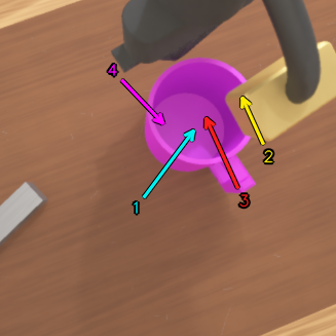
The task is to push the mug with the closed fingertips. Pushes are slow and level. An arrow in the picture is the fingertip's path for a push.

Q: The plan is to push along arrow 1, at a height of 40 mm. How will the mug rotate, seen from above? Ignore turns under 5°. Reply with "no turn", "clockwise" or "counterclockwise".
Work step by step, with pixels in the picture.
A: The push goes from (144, 196) to (193, 131).
In the picture, it goes mostly up.
The center of mass is at (195, 128).
The push's line passes through the center of mass.
Pushing up, through the center of mass, slides it with almost no turn.
Answer: no turn
